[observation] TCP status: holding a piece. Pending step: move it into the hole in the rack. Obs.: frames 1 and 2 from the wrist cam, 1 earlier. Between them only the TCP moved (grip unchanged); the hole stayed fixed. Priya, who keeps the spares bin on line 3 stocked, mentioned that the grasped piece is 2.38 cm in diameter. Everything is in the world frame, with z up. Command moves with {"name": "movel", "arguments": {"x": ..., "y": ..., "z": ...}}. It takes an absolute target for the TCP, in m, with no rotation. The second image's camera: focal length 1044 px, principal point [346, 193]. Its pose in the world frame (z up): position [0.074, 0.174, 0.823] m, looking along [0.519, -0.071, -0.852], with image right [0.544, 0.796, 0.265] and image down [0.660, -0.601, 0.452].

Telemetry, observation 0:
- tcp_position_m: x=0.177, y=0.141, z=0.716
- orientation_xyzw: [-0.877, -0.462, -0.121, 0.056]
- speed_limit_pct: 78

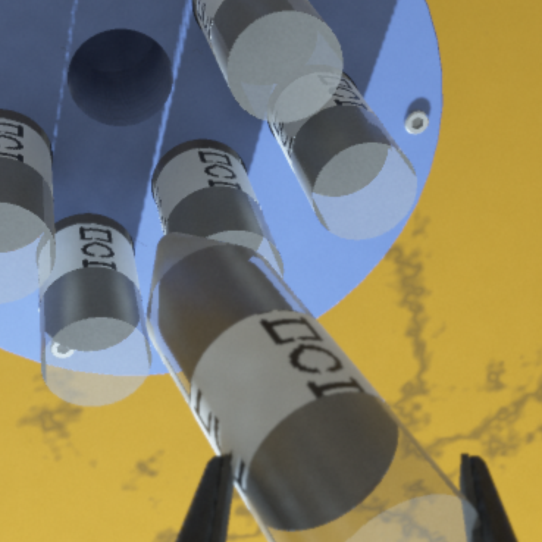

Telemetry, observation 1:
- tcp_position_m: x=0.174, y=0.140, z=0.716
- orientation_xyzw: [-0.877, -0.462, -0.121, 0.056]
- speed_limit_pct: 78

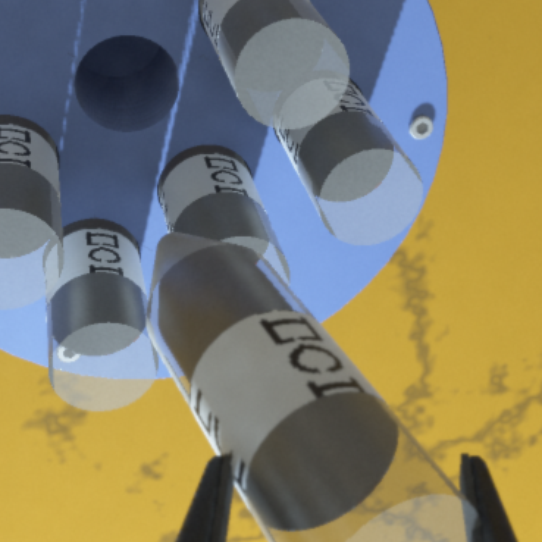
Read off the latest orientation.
[-0.877, -0.462, -0.121, 0.056]
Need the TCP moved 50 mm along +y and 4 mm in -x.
{"name": "movel", "arguments": {"x": 0.170, "y": 0.190, "z": 0.716}}
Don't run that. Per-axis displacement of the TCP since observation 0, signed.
x=-0.003, y=-0.001, z=0.000
